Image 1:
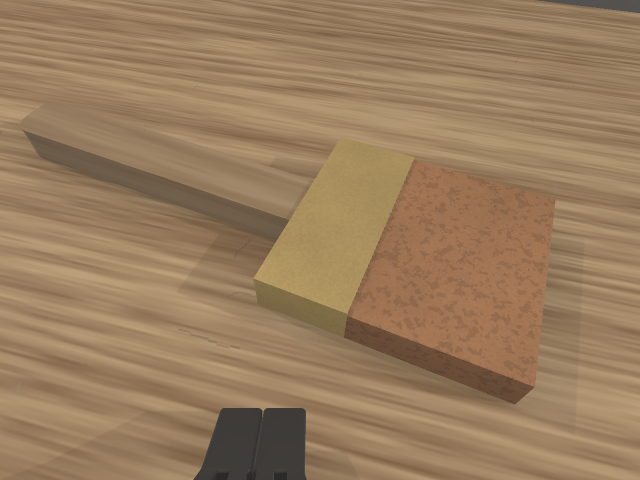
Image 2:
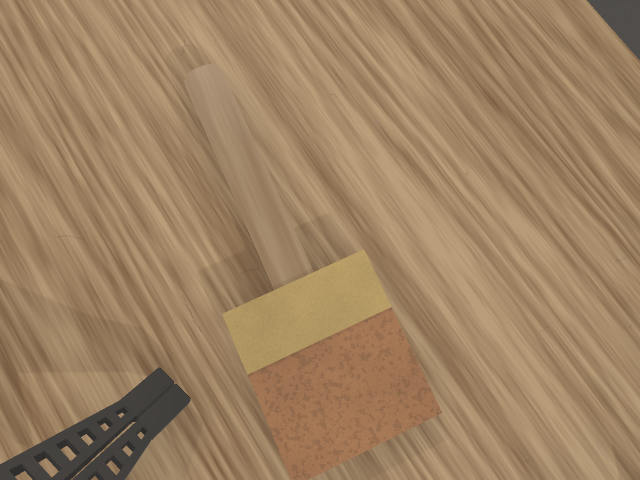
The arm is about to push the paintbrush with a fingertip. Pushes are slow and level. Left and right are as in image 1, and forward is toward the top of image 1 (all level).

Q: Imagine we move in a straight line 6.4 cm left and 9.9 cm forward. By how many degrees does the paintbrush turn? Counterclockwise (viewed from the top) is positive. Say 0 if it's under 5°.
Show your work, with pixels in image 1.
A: The push goes from (263, 421) to (107, 133).
In image 1, it goes mostly up.
The center of mass is at (318, 217).
The push's line passes left of the center of mass.
Pushing up, left of the center of mass, turns it clockwise.
Answer: -10
